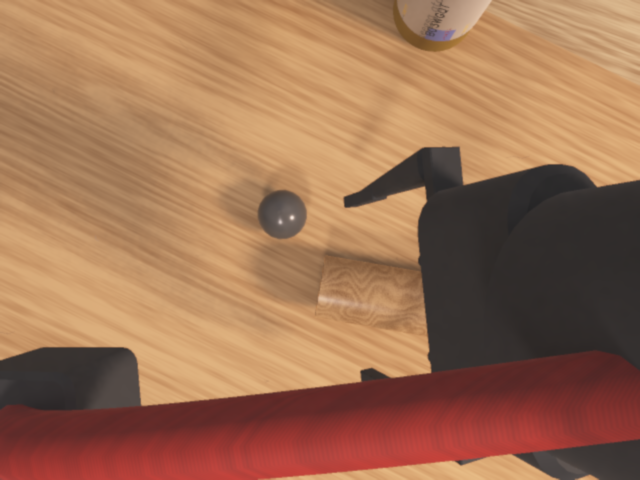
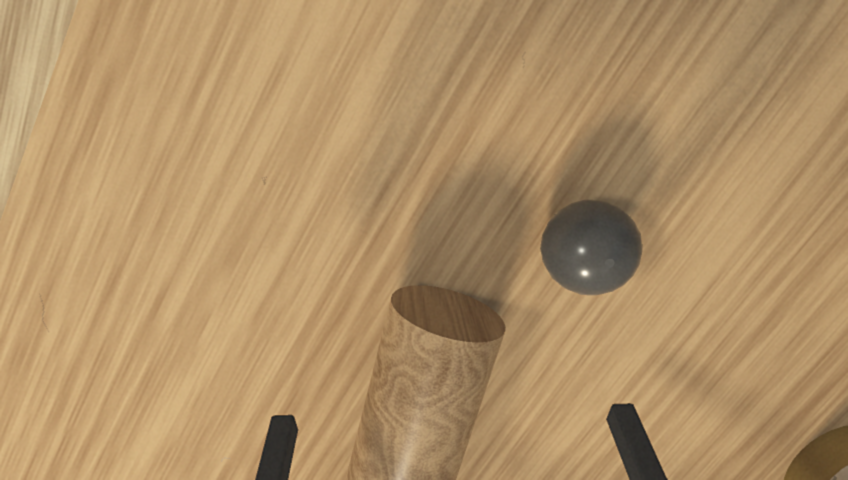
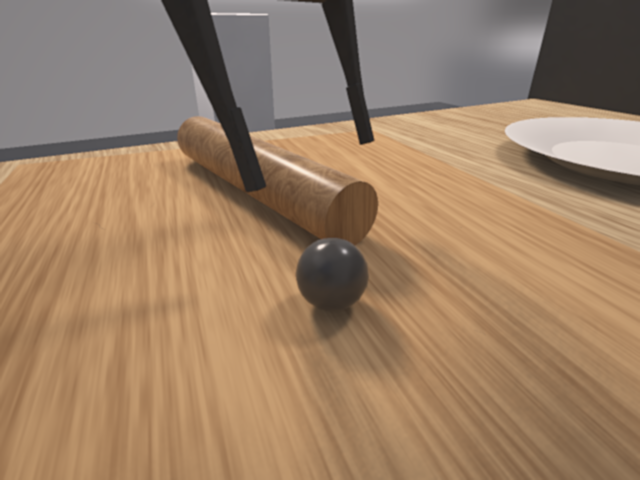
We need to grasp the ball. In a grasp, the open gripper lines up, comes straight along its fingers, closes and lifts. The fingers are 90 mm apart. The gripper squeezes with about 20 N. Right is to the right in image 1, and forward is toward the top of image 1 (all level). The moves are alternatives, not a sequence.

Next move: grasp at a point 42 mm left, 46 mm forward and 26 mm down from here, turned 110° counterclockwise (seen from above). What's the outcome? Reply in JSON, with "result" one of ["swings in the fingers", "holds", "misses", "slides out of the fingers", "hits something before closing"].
{"result": "holds"}

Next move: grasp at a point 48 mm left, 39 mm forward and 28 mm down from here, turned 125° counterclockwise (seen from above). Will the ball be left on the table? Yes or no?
No

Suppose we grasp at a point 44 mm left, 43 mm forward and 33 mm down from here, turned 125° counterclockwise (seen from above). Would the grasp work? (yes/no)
yes
